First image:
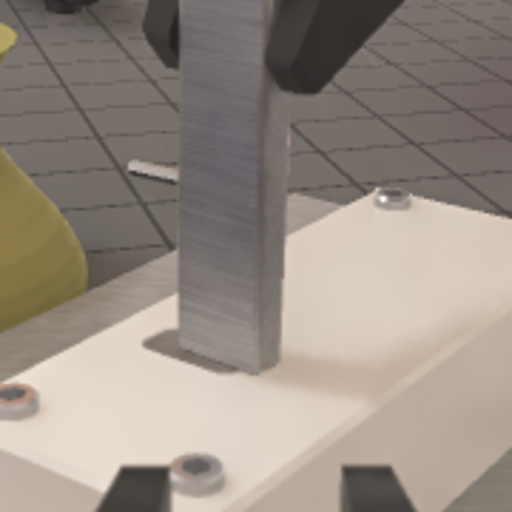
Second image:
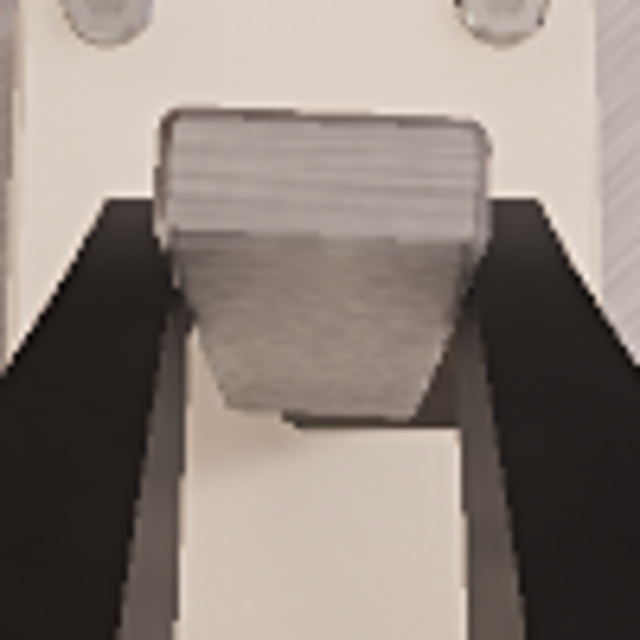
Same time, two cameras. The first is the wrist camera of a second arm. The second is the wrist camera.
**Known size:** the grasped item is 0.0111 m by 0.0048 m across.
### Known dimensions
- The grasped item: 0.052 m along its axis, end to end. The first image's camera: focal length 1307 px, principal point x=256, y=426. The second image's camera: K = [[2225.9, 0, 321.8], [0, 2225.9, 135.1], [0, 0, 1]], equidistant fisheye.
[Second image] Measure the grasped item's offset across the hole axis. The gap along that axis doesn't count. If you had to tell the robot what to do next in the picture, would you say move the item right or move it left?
I'd say move it right.
